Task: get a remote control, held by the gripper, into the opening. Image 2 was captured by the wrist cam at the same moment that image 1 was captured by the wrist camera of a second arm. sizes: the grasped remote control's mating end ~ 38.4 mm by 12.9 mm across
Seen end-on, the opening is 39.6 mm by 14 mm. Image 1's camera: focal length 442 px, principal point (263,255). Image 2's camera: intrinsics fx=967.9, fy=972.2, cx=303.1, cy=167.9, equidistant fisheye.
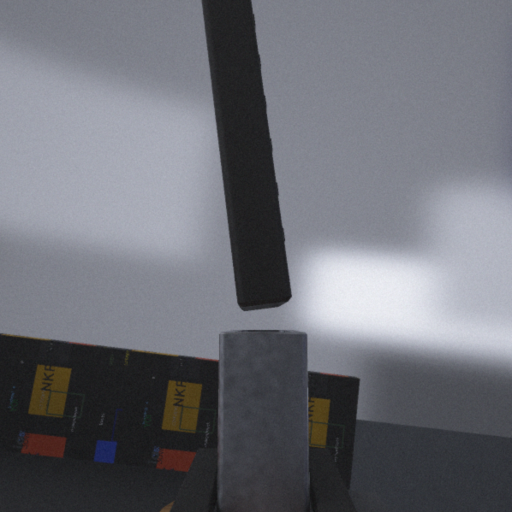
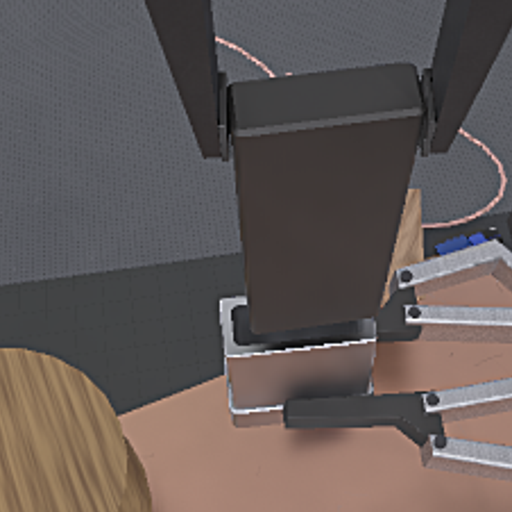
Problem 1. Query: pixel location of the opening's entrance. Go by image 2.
(297,319)

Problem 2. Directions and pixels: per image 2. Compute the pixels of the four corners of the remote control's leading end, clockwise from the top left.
(249,298), (369,282), (376,315), (254,332)

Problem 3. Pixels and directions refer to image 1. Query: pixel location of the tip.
(263,307)

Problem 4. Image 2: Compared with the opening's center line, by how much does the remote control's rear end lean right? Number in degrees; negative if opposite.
1

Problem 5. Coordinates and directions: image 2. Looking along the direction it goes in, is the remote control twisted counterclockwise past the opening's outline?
Yes.

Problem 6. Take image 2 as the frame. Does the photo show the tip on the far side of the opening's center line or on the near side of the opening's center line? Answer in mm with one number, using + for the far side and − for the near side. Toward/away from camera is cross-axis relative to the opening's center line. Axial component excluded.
0.5

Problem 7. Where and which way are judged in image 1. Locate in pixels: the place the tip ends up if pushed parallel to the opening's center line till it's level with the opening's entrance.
(263,331)

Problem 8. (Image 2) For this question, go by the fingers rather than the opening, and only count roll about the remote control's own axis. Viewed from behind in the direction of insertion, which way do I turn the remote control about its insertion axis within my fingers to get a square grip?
Clockwise

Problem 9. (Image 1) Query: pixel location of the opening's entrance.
(263,330)

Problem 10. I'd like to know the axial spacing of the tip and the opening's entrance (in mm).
6.5

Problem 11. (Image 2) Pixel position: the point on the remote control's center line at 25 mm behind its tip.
(315,273)

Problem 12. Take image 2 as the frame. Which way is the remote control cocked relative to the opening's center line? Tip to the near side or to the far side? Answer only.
far side

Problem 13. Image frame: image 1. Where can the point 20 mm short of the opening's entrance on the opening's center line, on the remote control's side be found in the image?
(263,260)

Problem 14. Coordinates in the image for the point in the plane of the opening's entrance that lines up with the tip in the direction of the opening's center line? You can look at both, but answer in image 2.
(312,317)

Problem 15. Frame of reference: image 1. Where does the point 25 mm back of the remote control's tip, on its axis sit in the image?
(251,218)

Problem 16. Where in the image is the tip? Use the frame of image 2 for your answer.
(312,307)
